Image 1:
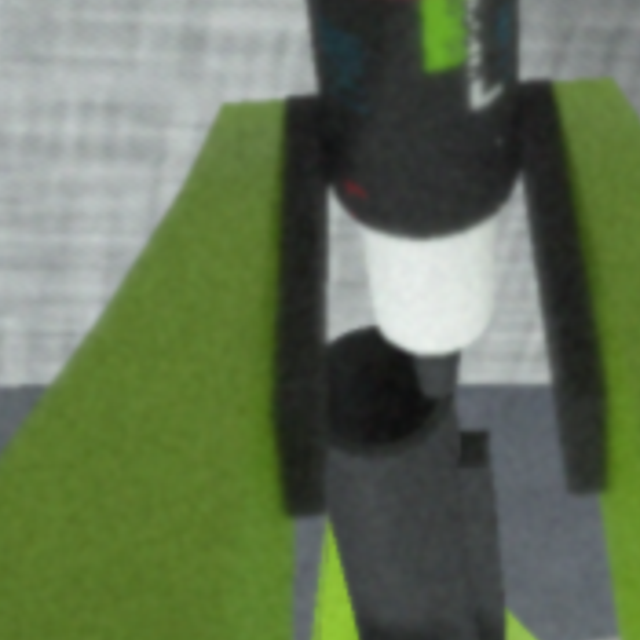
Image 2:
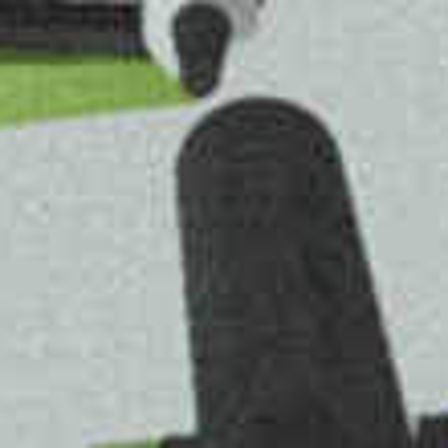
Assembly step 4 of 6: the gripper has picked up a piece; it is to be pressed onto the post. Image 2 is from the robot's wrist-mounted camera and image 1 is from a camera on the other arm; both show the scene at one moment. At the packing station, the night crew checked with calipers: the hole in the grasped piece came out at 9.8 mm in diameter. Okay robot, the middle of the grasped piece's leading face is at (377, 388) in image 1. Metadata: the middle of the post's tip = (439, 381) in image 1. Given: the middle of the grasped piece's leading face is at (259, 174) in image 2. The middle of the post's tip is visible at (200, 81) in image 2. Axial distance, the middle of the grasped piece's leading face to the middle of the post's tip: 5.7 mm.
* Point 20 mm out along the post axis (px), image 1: (448, 517)
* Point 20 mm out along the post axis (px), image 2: (197, 206)
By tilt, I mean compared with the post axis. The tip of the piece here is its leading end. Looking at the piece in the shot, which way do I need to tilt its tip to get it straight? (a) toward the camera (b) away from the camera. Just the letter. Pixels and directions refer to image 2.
a
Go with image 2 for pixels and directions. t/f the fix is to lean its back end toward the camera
false
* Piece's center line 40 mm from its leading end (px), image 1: (415, 603)
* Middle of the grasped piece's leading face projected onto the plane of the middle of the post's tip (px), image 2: (257, 139)
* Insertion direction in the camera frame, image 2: [-0.08, -0.57, 0.82]
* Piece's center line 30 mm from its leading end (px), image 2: (294, 379)
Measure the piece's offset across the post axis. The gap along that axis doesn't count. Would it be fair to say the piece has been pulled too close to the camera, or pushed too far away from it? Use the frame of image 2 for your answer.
pushed
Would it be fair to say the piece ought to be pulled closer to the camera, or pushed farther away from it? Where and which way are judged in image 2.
pulled
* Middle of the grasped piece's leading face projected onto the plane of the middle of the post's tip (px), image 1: (372, 345)
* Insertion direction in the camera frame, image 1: [0.00, -0.65, -0.76]
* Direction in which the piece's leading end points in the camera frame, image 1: [-0.02, -0.60, -0.80]
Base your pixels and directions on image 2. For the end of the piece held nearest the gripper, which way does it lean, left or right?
right
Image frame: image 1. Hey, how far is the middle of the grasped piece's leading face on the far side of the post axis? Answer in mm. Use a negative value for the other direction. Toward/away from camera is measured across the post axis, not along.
3.8
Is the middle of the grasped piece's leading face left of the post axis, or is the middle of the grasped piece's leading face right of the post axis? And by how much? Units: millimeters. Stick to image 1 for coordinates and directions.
Left, 4.7 mm
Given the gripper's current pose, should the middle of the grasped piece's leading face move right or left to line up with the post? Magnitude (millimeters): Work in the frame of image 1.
Right, 4.7 mm
